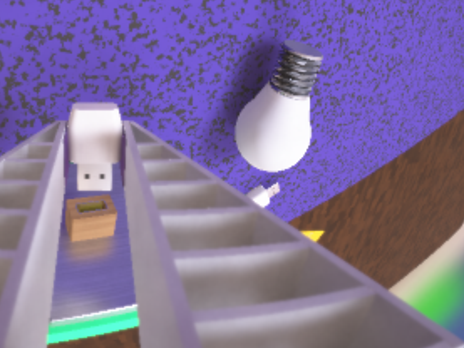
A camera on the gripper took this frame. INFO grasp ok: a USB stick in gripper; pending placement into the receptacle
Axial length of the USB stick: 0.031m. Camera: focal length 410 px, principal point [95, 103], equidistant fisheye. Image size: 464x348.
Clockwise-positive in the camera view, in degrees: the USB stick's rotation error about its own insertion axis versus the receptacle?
16°
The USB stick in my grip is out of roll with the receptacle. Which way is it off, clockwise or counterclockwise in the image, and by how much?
Clockwise, by 16°.
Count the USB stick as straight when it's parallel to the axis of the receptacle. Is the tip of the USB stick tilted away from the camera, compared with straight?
No
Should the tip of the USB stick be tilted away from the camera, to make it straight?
Yes
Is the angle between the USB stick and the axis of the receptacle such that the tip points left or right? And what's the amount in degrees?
right, 5°
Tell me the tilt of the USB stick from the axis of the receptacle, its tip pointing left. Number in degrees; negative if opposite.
-5
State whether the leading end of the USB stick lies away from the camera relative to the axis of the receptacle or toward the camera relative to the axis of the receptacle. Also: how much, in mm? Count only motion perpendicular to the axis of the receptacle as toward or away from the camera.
toward, 16.8 mm
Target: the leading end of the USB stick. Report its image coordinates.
[94, 187]
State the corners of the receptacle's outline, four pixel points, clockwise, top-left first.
[75, 204], [103, 200], [107, 208], [78, 212]
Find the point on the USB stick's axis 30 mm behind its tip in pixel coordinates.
[94, 108]
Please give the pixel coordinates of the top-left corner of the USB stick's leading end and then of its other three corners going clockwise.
[78, 184], [110, 185], [111, 190], [77, 190]
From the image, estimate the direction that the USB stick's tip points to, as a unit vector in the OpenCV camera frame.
[-0.01, 0.96, 0.28]
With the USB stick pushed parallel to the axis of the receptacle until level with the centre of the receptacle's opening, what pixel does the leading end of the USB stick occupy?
[89, 235]
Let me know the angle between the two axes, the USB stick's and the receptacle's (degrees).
14°
